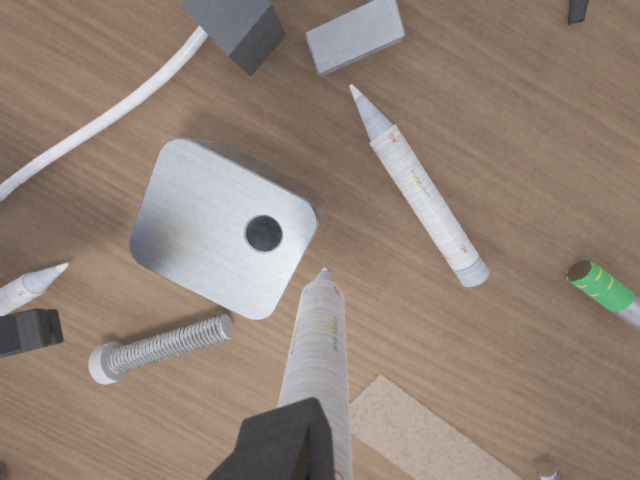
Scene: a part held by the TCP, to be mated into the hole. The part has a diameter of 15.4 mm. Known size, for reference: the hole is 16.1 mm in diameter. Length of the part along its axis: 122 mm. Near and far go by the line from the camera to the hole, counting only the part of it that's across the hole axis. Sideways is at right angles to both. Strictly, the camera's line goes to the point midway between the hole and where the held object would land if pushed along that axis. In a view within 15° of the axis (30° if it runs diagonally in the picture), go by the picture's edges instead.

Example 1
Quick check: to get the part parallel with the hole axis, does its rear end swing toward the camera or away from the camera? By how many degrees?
toward, 3°
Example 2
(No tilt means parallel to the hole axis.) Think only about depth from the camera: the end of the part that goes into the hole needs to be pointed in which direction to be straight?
Away from the camera
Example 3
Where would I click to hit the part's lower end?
[324, 269]
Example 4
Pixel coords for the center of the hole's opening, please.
[263, 234]
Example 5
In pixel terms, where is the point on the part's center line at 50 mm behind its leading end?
[319, 333]
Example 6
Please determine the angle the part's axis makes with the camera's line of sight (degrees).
22°
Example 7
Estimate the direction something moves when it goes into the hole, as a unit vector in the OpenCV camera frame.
[0.09, -0.27, 0.96]
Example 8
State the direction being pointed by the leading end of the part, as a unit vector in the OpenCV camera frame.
[0.06, -0.34, 0.94]
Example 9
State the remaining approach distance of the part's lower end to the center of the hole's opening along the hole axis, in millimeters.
3.0 mm
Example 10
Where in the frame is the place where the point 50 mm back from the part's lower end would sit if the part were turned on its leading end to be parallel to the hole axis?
[314, 321]
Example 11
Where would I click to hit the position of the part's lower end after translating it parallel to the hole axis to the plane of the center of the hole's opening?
[325, 267]
